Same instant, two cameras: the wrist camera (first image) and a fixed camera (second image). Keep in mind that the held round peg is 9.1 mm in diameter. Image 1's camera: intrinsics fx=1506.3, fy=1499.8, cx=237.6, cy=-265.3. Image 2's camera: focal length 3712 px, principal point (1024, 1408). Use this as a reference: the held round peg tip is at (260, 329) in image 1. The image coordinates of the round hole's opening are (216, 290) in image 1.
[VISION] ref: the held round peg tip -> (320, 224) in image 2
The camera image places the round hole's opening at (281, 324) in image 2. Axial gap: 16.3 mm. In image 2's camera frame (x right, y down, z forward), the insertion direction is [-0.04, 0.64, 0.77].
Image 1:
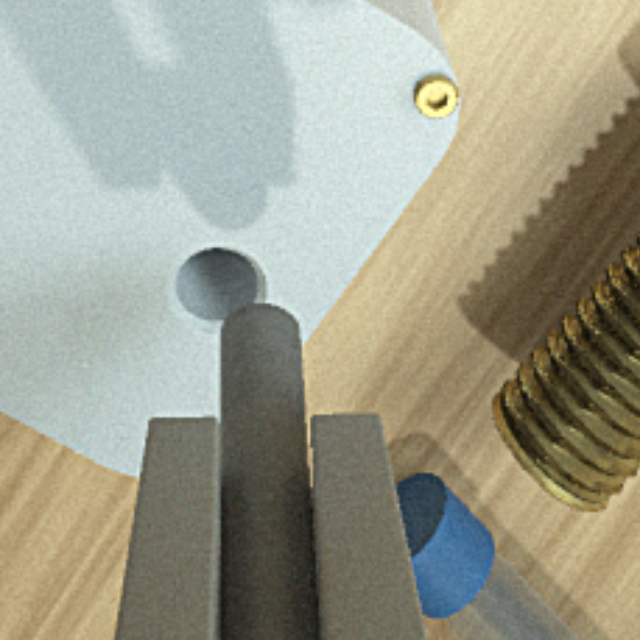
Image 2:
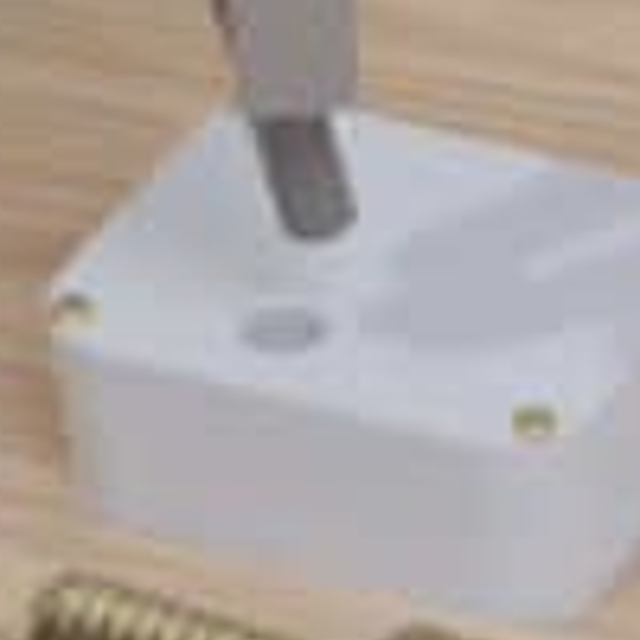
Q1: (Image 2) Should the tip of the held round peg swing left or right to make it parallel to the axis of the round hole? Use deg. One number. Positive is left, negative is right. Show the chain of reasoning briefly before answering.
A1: Tip at (320, 224)
10 mm back along its center line: (298, 150)
If it were straight, that would be at (311, 147)
The difference has a component of 13.5 px left
At about 8.8 px/mm, that's 13.5 / 8.8 = 1.5 mm
Its back end leans asin(1.5 / 10) = 9° that way, so its tip points right
=> 9
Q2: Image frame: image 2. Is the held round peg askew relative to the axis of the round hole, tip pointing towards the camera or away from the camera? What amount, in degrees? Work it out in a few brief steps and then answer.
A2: Tip at (320, 224)
10 mm back along its center line: (298, 150)
If it were straight, that would be at (311, 147)
The difference has a component of 0.7 px towards the camera
At about 4.79 px/mm, that's 0.7 / 4.79 = 0.1 mm
Its back end leans asin(0.1 / 10) = 1° that way, so its tip points away from the camera
=> away, 1°
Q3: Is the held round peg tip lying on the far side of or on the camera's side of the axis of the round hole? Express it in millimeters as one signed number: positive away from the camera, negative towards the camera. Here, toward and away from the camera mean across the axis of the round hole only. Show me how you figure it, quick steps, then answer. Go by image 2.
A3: Image 2: tip at (320, 224), round hole at (281, 324)
Image 1: tip at (260, 329), round hole at (216, 290)
Let g be the gap along the axis, d the offset away from image 2's camera, and s the offset to the right in image 2
s ≈ 6.0 mm
In image 2 it looks 10.8 mm out along the axis: 0.83 g + 0.55 d = 10.8
In image 1 it looks 5.0 mm across the axis (right is positive): -1.0 d + 0.02 s = 5.0
Solving: g = 16.2 mm, d = -4.9 mm
=> -4.9
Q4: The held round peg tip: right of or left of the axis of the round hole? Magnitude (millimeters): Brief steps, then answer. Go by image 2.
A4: Tip at (320, 224), round hole at (281, 324)
Gap along the axis ≈ 16.3 mm
Pushed straight in, it lands at (335, 343)
Its miss has a component of 50.7 px right
Scale that way ≈ 8.38 px/mm
Offset = 50.7 / 8.38 = 6.1 mm
=> right, 6.1 mm
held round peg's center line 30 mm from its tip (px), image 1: (267, 565)
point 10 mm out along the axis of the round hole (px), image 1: (215, 340)
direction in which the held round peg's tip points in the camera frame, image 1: [-0.01, -0.38, 0.92]
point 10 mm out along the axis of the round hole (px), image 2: (272, 251)
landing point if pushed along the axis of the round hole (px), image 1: (258, 248)
